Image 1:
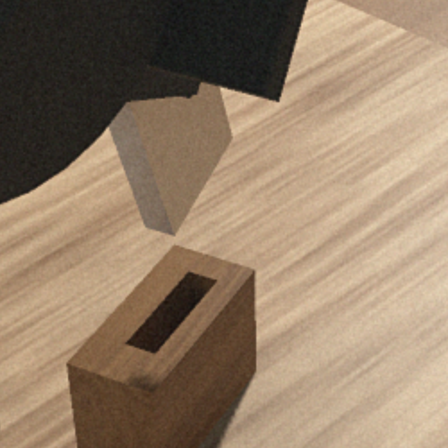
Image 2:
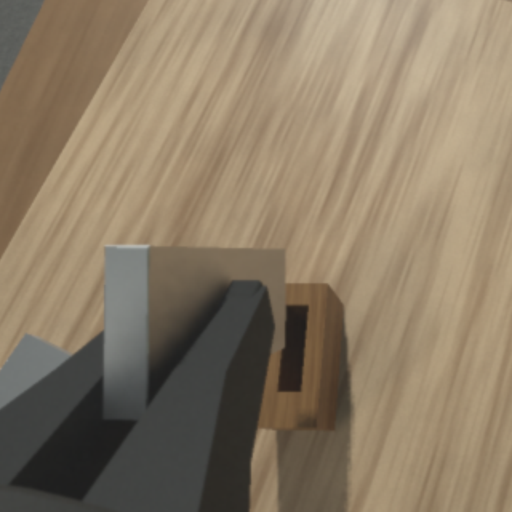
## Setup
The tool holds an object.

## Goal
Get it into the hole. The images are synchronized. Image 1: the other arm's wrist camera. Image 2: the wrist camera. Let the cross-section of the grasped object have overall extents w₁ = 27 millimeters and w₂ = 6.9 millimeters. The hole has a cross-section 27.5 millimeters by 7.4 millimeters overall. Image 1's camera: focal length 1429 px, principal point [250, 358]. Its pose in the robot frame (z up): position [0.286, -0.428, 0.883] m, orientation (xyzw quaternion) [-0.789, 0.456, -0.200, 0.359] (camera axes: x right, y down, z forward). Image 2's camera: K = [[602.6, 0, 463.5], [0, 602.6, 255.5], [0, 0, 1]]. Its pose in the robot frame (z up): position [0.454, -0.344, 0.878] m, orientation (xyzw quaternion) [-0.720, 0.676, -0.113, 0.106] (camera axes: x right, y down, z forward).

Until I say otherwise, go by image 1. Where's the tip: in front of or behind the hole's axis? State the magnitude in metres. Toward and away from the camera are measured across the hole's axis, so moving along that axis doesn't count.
behind, 0.0075 m
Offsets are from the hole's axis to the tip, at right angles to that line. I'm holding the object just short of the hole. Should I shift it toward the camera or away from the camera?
I should shift it toward the camera.
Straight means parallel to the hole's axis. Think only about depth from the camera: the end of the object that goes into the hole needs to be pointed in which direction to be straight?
Toward the camera
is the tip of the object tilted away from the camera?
yes
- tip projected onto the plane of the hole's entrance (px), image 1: [195, 288]
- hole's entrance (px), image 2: [293, 347]
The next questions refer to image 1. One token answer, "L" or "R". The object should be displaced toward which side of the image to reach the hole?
L
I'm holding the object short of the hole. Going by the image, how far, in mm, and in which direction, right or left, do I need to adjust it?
5.1 mm, left
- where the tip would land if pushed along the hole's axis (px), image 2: [297, 318]
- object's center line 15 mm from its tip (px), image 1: [174, 134]
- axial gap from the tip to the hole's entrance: 0.0278 m
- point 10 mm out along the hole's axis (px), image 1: [170, 274]
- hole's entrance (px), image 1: [172, 311]
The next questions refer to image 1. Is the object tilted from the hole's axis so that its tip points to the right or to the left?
right
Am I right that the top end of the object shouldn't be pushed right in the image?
No
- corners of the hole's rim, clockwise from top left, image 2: [285, 304], [309, 304], [301, 392], [277, 391]
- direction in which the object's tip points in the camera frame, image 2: [-0.01, 0.00, 1.00]
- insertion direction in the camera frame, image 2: [-0.02, 0.31, 0.95]
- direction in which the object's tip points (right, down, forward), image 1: [0.16, 0.53, 0.83]
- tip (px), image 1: [190, 182]
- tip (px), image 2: [273, 298]
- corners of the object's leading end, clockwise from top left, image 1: [204, 131], [233, 138], [174, 236], [145, 228]
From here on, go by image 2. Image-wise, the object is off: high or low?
High
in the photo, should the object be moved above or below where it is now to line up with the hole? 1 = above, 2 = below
2
